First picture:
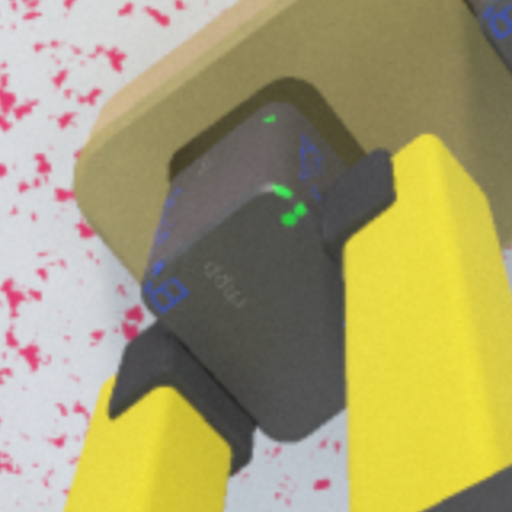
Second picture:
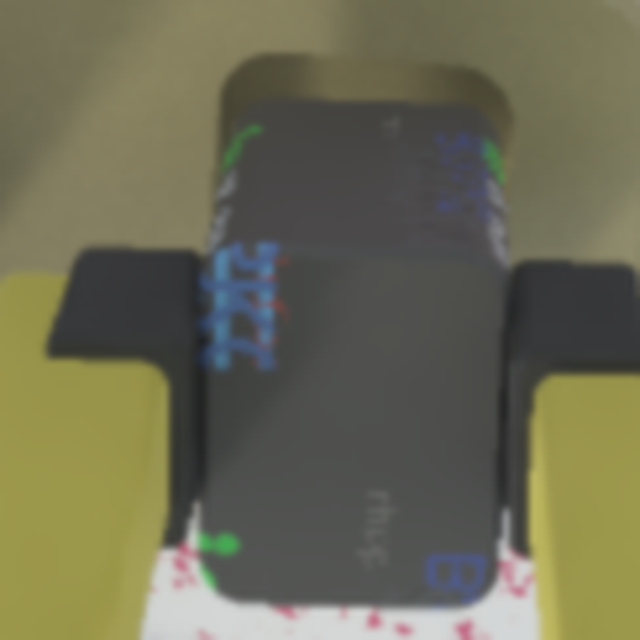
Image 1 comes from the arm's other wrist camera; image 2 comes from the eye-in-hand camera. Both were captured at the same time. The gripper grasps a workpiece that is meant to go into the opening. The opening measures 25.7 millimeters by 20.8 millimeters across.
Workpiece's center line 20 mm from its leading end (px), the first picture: [281, 280]
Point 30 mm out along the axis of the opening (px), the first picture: [285, 297]
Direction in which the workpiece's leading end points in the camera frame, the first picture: [-0.03, -0.39, 0.92]
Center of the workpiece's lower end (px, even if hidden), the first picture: [286, 217]
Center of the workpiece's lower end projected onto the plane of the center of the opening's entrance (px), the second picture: [364, 237]
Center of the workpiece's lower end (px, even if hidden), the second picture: [363, 260]

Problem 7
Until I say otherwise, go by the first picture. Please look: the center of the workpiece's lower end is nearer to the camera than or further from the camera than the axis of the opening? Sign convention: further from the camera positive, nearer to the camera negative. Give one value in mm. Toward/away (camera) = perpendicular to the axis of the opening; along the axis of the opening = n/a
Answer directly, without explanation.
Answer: 0.2
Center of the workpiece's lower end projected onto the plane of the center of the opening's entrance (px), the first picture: [287, 203]
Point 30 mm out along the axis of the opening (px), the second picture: [346, 396]
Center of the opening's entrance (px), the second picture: [357, 235]
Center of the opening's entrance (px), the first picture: [292, 202]

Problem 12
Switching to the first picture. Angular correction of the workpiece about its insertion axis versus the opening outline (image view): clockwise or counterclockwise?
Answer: clockwise
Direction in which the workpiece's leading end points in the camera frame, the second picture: [-0.03, -0.39, 0.92]
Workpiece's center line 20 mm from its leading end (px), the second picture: [356, 368]
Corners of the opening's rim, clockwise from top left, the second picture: [219, 46], [519, 70], [487, 413], [202, 392]
